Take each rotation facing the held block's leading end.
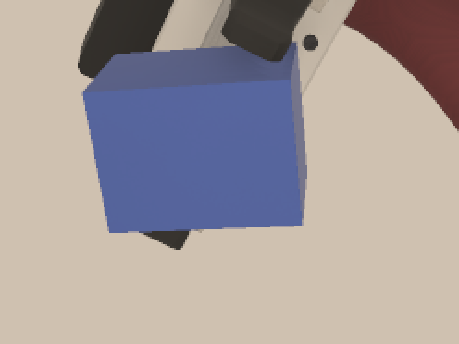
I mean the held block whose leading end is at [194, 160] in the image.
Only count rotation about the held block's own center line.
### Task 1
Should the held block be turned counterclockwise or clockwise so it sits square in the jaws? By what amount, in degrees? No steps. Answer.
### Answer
Clockwise, 32 degrees
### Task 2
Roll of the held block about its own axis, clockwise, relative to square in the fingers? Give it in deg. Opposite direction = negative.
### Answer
-32
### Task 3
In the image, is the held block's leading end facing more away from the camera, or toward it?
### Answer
Toward
